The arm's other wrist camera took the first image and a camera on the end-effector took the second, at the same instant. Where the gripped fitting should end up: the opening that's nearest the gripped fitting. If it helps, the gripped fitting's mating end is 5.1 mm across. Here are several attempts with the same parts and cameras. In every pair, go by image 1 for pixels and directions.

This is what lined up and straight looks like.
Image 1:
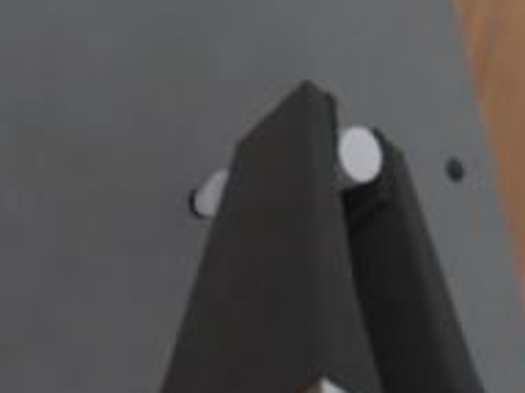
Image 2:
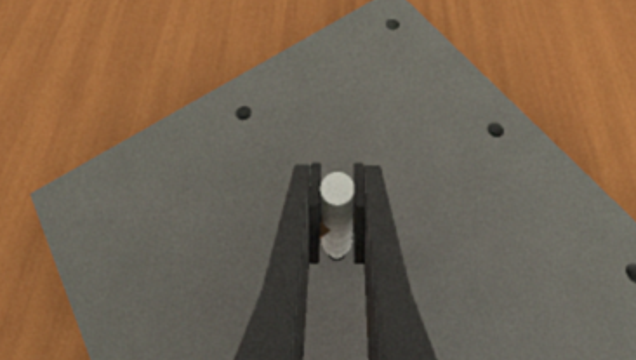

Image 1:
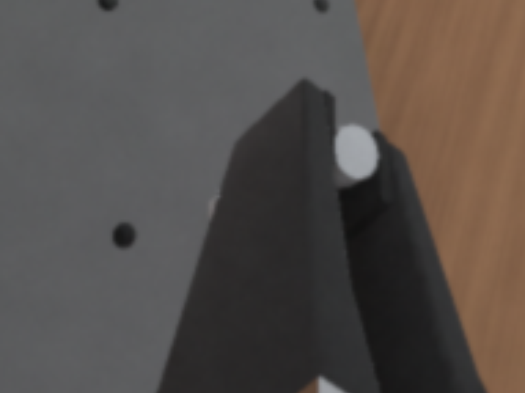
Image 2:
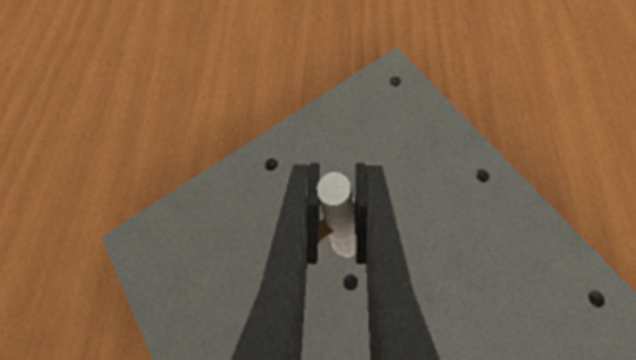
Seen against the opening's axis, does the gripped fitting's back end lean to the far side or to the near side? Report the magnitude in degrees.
2° to the near side

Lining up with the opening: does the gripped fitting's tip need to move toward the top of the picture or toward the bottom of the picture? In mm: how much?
1.5 mm up
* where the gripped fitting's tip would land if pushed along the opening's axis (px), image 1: (120, 244)
